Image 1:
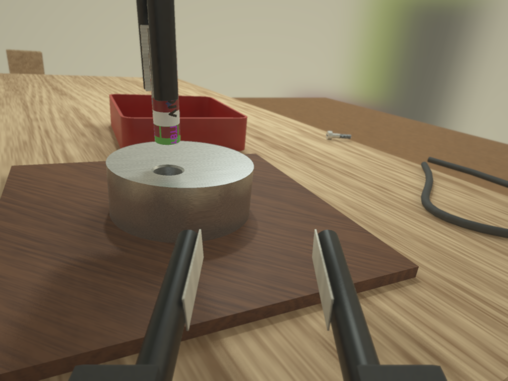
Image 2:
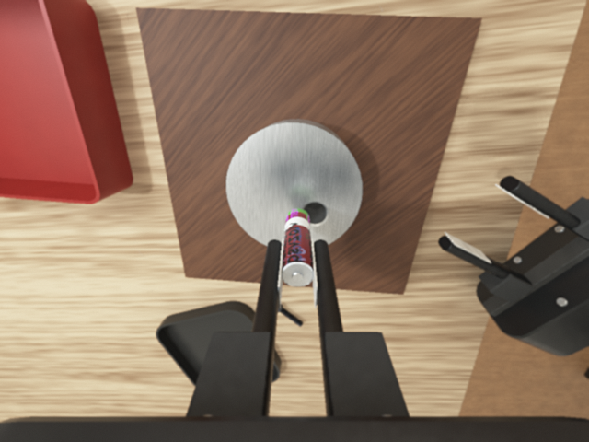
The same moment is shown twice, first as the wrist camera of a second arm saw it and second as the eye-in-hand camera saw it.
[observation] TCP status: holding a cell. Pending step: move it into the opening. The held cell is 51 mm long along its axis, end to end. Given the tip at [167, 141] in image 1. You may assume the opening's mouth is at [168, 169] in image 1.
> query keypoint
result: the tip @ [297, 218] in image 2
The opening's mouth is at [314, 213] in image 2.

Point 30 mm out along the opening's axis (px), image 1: [168, 116]
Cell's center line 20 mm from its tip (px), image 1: [165, 106]
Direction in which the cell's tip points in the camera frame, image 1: [-0.06, 0.88, 0.47]
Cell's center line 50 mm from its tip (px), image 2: [297, 275]
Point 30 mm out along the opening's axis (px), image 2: [314, 236]
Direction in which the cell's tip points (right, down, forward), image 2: [0.00, -0.48, 0.88]
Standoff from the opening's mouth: 13.7 mm
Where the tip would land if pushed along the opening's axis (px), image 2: [299, 209]
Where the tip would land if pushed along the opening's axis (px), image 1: [167, 163]
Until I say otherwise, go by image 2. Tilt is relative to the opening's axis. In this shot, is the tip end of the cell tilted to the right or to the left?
It's tilted to the left.
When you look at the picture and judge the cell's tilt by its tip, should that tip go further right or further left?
The tip should go further right.
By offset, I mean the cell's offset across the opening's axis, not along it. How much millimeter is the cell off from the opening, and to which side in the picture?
10.7 mm to the left
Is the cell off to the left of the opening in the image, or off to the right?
It's off to the left.
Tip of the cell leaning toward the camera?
Yes
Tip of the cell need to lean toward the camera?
No
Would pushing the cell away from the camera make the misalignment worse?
No
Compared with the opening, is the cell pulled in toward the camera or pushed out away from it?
Pulled in
